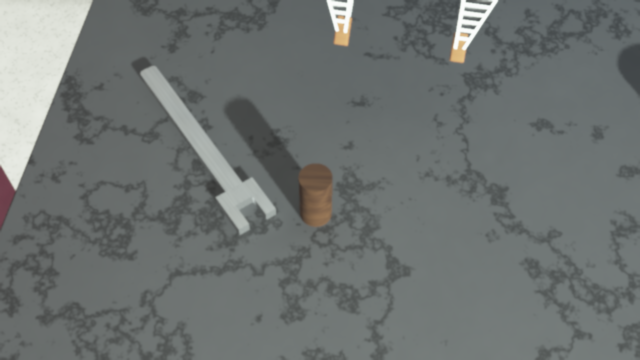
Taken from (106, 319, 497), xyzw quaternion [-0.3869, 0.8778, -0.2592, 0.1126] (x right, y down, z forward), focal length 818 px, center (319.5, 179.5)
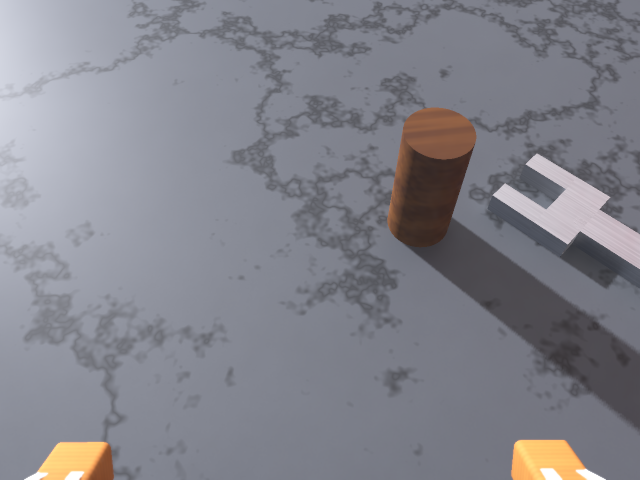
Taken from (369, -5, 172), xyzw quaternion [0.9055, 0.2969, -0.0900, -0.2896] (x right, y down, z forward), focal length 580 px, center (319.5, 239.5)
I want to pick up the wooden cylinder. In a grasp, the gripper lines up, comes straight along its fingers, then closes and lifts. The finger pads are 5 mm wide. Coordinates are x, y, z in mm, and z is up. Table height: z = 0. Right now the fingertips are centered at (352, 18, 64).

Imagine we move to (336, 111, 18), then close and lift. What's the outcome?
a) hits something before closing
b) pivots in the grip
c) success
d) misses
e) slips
d

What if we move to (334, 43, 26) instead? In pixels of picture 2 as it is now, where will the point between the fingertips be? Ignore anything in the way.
(313, 373)
